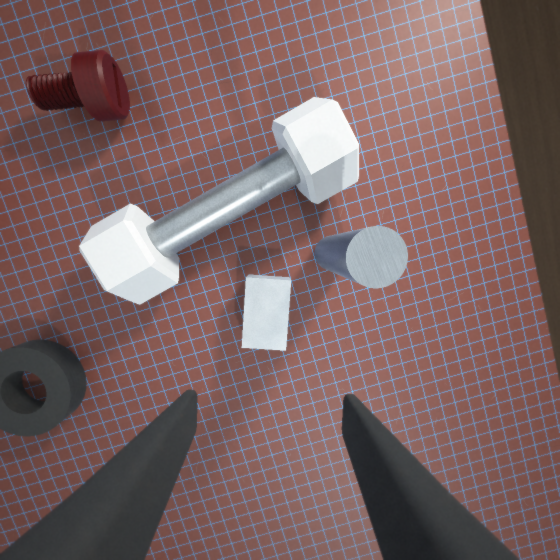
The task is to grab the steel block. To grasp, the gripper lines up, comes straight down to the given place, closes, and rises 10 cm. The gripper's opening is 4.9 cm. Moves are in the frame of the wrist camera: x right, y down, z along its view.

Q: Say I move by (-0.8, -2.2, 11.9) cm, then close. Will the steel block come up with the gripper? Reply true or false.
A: true

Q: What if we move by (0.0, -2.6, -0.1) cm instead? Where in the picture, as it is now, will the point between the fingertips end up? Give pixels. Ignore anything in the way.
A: (270, 335)
